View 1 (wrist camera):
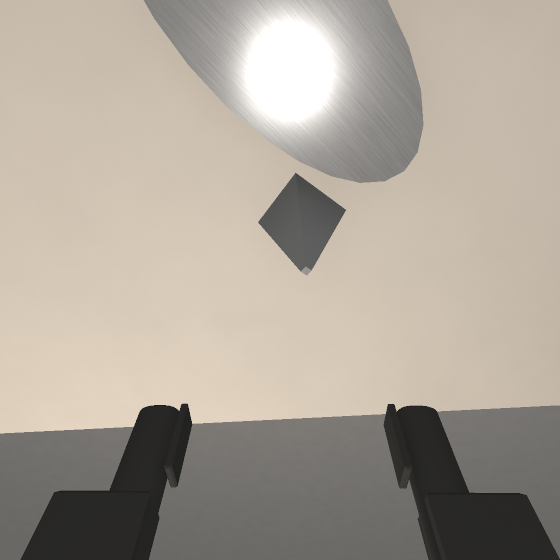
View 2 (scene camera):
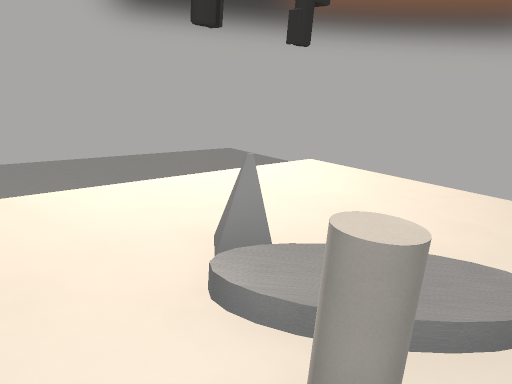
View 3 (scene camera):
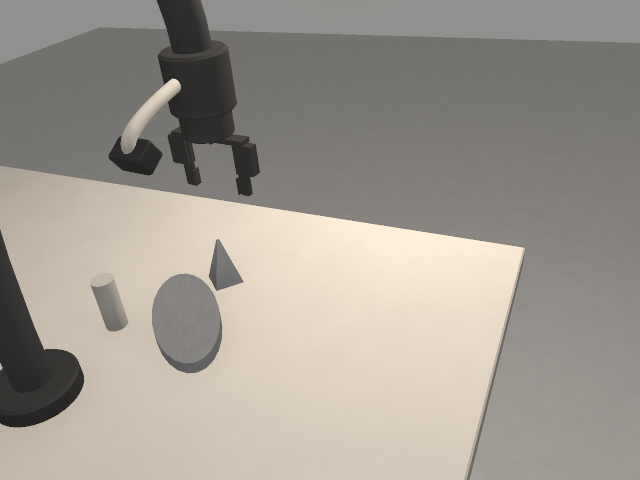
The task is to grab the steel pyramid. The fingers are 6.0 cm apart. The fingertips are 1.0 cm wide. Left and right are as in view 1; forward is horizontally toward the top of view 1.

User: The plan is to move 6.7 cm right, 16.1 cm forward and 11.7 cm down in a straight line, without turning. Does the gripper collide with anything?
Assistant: Yes
